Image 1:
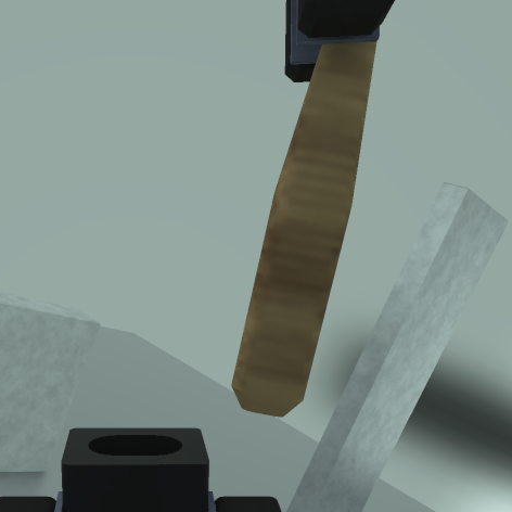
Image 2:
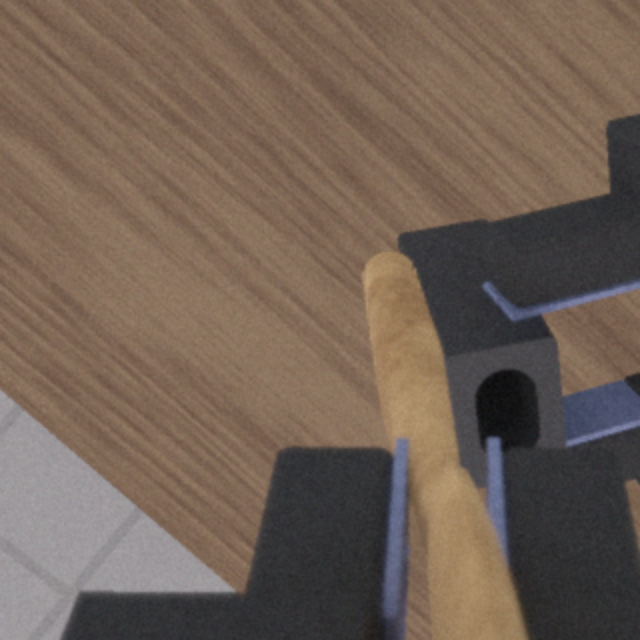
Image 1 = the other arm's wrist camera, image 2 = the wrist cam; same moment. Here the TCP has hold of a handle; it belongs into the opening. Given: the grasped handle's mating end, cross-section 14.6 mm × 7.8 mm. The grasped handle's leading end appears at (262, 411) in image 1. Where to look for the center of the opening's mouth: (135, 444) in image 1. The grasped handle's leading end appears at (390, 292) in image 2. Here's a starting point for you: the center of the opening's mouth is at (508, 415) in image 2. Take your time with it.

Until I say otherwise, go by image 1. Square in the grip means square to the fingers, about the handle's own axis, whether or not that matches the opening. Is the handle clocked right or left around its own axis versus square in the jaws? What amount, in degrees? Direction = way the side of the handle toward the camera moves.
Right, 6°
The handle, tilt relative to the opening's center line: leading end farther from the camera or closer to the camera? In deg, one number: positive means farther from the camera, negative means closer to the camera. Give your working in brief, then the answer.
If it were straight, the handle would be seen about 72° from end-on
It's seen about 77° from end-on
Its tail end leans 77 - 72 = 5° farther from the camera, so its leading end points closer to the camera
Answer: -5
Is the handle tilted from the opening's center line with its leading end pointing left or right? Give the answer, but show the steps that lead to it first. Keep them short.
Leading end at (262, 411)
50 mm back along its center line: (323, 153)
If it were straight, that would be at (276, 147)
The difference has a component of 49.5 px right
At about 5.6 px/mm, that's 49.5 / 5.6 = 8.8 mm
Its tail end leans asin(8.8 / 50) = 10° that way, so its leading end points left
Answer: Left
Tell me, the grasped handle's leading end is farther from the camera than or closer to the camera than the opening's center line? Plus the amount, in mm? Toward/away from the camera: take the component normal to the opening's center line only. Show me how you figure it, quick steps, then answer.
Image 1: leading end at (262, 411), opening at (135, 444)
Image 2: leading end at (390, 292), opening at (508, 415)
Let g be the gap along the axis, d the offset away from image 1's camera, and s the offset to the right in image 1
s ≈ 23.8 mm
In image 1 it looks 6.7 mm out along the axis: 0.93 g + 0.36 d - 0.04 s = 6.7
In image 2 it looks -8.6 mm across the axis (right is positive): -0.93 d + 0.36 s = -8.6
Solving: g = 1.1 mm, d = 18.5 mm
Answer: Farther, 18.5 mm
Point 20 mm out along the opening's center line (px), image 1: (135, 335)
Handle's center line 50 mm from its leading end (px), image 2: (418, 410)
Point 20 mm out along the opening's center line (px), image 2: (539, 486)
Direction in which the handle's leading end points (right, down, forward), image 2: [-0.10, -0.19, 0.98]
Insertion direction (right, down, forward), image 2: [-0.18, -0.35, 0.92]
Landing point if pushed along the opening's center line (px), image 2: (389, 289)
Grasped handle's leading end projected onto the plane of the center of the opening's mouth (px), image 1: (262, 416)
